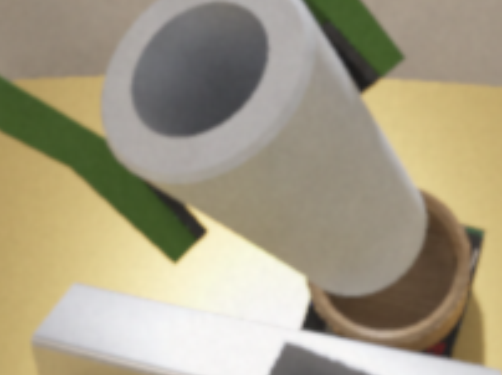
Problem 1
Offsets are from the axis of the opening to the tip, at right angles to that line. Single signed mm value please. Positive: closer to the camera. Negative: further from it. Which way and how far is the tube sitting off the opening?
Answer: -4.7

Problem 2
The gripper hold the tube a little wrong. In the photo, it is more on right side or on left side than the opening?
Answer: Left side

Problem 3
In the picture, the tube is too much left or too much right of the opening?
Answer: Too much left

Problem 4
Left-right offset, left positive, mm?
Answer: 4.9 mm

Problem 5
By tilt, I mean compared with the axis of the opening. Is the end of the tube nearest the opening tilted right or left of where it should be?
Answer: right

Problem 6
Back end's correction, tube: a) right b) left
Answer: a

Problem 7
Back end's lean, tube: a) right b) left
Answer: b
